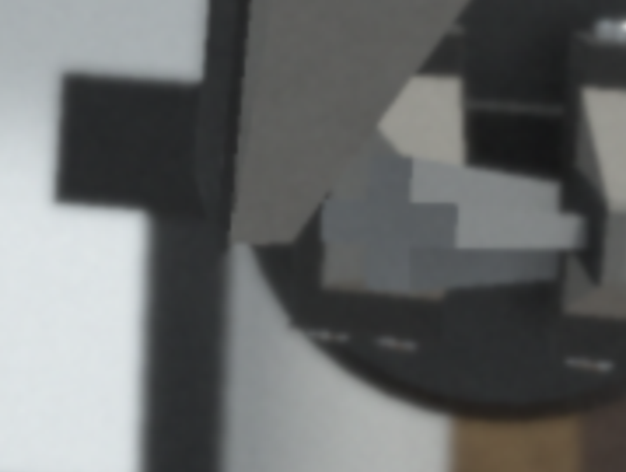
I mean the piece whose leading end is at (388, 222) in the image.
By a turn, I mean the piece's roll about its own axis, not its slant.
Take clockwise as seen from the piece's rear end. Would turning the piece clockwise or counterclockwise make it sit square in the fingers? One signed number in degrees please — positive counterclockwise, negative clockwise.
+3
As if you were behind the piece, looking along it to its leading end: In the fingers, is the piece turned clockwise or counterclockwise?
Clockwise
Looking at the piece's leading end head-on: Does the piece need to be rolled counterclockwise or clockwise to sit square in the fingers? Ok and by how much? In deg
3° clockwise
